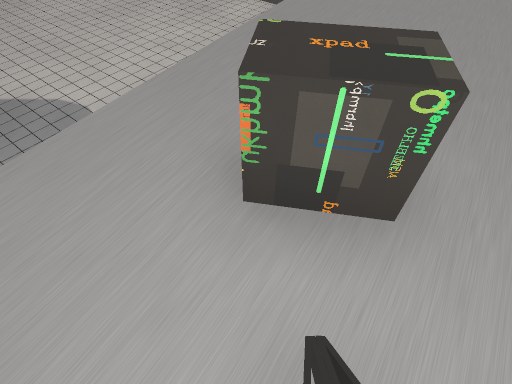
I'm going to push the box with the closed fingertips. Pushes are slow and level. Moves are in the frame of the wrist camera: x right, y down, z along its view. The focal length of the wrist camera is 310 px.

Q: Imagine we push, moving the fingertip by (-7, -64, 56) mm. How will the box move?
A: It slides, and turns clockwise by about 20° (seen from above).

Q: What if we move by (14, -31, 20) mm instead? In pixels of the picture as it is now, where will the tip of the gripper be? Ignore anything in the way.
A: (339, 244)

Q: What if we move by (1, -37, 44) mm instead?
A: (299, 223)
